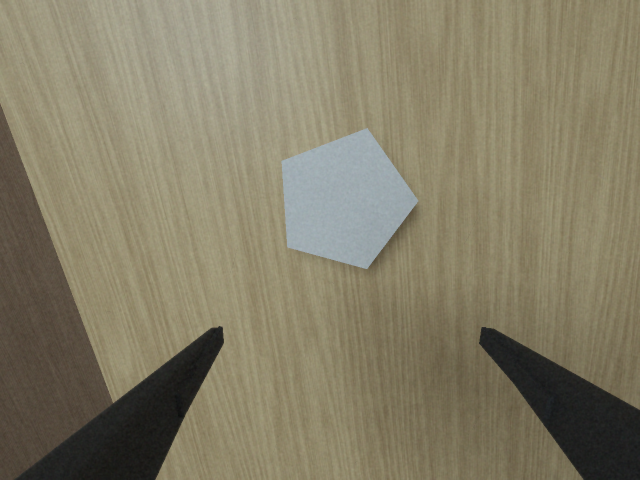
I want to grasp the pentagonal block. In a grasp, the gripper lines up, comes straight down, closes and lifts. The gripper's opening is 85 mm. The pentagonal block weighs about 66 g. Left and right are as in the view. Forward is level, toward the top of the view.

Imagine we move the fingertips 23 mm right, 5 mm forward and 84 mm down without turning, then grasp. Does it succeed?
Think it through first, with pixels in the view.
Open fingertips: [304, 248] and [447, 248]
Their height above the table: 12 mm
Way in: a finger hits the pentagonal block at [302, 251].
Answer: No
